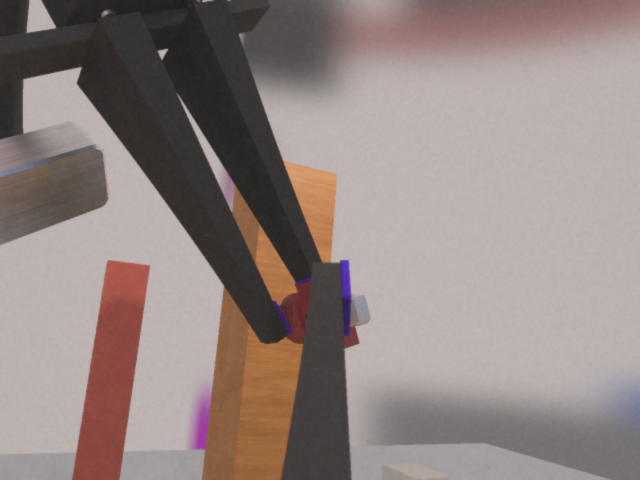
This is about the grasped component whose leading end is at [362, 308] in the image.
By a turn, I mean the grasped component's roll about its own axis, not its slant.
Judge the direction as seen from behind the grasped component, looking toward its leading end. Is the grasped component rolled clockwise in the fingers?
No
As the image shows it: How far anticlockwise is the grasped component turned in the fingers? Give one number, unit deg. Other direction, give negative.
-16
